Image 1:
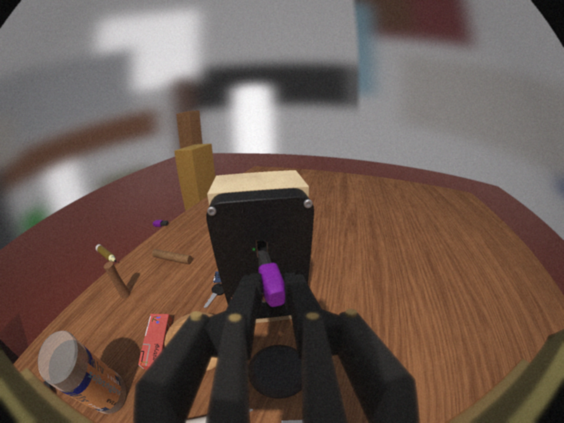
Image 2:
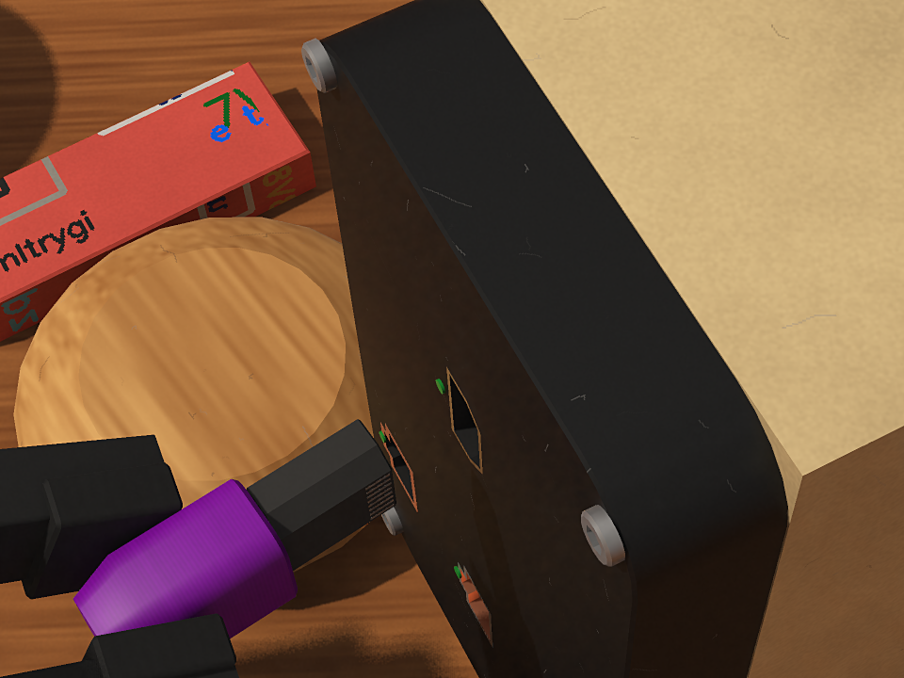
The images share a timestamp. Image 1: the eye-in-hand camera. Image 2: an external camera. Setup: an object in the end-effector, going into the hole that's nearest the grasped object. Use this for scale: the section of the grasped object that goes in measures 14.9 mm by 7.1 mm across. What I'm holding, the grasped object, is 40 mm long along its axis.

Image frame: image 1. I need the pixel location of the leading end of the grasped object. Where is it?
(263, 258)

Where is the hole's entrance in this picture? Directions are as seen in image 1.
(262, 248)

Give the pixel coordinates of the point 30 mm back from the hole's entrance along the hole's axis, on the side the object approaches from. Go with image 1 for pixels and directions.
(265, 275)

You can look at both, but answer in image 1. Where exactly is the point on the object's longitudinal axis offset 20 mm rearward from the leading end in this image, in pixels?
(269, 276)

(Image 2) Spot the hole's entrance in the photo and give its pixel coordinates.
(465, 426)

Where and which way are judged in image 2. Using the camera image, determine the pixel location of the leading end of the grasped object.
(379, 465)

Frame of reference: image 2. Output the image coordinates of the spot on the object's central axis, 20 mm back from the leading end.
(241, 552)

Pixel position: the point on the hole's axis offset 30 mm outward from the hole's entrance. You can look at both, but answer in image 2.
(246, 529)

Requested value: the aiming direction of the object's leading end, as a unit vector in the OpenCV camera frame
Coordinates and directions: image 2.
[0.82, -0.51, 0.25]

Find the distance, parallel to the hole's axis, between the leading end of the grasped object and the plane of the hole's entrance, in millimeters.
12 mm

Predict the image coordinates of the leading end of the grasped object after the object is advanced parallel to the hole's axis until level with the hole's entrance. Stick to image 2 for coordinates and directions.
(465, 425)

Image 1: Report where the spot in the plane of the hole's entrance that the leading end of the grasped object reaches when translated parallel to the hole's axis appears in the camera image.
(261, 248)

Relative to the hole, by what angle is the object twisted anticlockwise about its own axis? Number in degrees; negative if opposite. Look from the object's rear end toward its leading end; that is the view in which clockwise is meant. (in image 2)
-1

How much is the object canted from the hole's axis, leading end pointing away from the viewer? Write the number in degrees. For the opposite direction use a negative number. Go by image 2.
3

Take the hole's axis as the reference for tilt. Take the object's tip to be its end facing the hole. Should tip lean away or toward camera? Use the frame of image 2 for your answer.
toward

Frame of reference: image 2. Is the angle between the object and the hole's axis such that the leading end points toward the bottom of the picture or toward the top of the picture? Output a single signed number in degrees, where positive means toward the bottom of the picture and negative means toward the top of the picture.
-7

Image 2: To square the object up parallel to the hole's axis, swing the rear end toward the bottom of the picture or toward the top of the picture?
Up

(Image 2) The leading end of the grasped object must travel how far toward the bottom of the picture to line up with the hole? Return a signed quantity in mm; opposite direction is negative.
0

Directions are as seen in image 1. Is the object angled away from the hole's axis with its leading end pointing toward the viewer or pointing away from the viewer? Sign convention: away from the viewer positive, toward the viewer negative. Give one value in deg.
-1
